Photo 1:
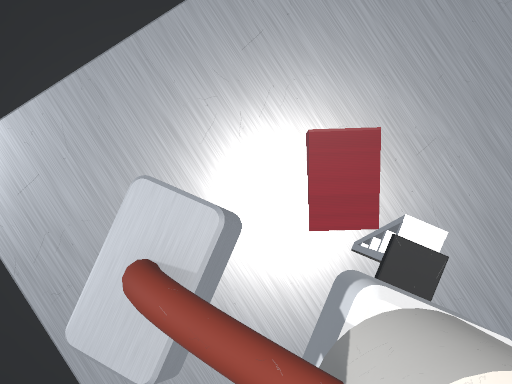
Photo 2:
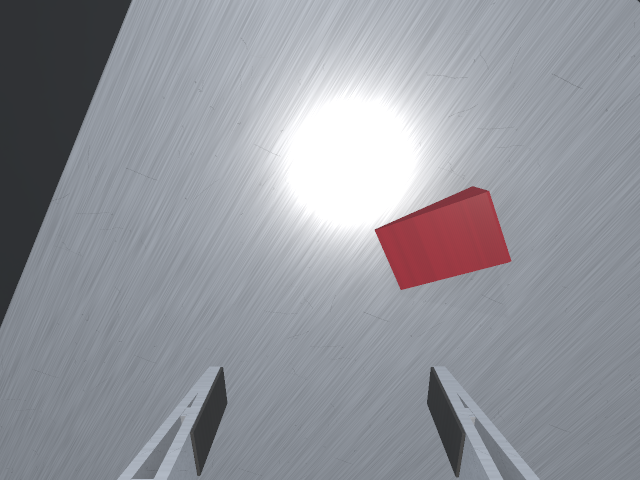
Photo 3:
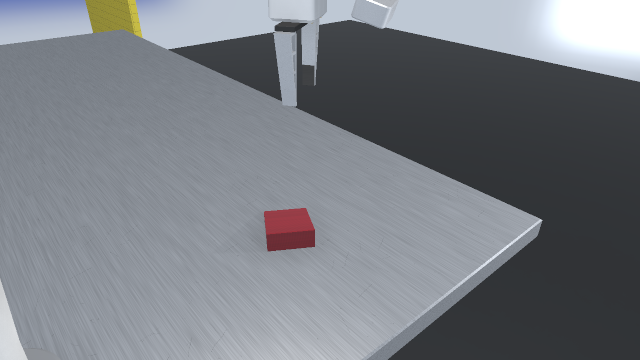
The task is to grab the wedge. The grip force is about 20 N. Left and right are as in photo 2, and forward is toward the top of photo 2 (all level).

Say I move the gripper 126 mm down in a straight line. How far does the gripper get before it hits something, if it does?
All the way
